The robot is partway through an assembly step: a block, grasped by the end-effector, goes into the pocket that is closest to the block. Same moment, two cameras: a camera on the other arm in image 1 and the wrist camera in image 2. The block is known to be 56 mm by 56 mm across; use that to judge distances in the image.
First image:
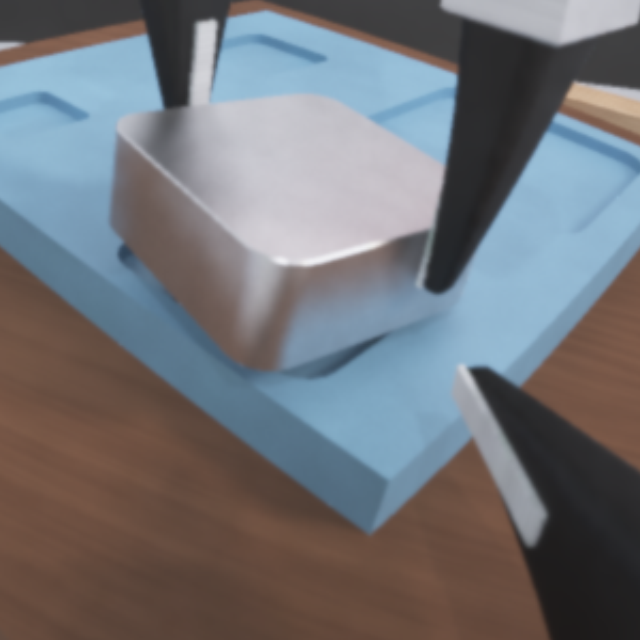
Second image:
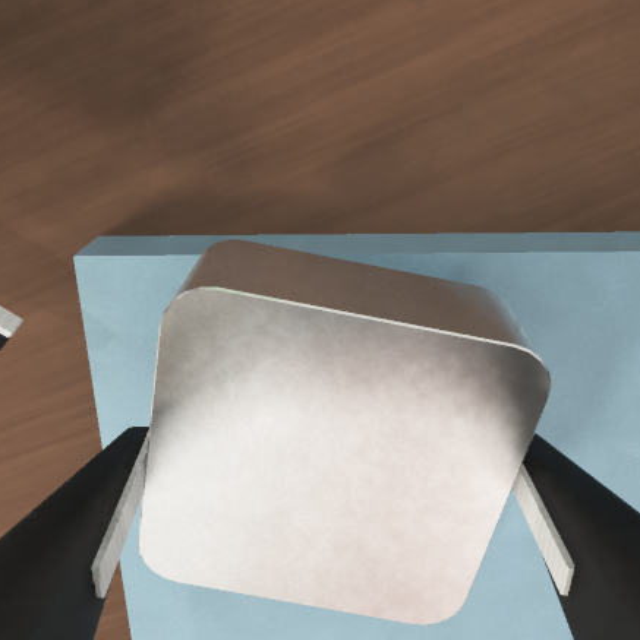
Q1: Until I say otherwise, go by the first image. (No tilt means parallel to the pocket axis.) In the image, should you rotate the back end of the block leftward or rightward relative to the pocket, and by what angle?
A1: Leftward, 3.8°

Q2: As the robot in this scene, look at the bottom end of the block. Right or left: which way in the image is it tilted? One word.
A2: left

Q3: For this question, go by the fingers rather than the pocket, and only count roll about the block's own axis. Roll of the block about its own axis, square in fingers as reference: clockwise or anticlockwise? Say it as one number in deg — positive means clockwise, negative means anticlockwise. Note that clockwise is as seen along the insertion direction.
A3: +11.2

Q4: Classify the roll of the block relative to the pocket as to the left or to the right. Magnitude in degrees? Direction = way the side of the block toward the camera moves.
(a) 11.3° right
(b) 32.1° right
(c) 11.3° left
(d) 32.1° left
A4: c

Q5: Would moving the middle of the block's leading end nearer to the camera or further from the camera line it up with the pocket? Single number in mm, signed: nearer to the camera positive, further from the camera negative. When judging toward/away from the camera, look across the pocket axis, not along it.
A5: -8

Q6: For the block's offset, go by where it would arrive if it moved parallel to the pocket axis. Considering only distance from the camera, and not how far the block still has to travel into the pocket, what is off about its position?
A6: It is too close to the camera

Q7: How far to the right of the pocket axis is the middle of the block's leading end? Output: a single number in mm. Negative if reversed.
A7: -2

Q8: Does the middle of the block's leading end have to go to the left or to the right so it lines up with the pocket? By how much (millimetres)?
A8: 2 mm right
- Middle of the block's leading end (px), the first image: [284, 255]
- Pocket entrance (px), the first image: [291, 263]
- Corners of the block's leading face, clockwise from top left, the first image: [95, 211], [304, 172], [475, 298], [250, 383]
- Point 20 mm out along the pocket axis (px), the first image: [303, 179]
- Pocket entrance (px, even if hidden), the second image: [347, 415]
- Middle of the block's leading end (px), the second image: [329, 400]
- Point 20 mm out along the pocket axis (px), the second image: [353, 479]
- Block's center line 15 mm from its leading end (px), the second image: [328, 451]
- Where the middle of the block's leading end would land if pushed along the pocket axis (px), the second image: [328, 382]
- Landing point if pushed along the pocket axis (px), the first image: [280, 284]

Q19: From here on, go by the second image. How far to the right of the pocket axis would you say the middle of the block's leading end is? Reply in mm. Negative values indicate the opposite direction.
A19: -3

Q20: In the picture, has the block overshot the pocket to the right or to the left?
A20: It has overshot to the left.
